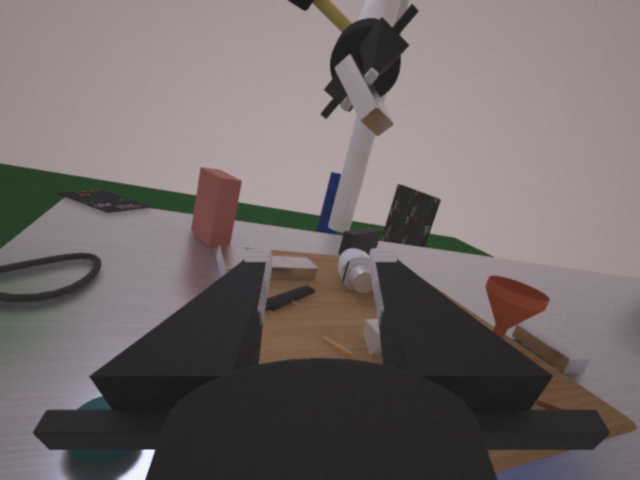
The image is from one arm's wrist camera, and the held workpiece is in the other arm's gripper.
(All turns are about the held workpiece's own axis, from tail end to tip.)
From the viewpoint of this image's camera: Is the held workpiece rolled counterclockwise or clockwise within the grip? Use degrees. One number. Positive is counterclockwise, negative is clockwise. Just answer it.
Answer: -13

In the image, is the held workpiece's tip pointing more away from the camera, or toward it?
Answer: toward

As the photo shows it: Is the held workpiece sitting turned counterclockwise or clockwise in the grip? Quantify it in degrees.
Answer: 13° clockwise

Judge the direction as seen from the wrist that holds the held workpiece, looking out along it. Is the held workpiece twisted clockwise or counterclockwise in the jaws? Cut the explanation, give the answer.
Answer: counterclockwise
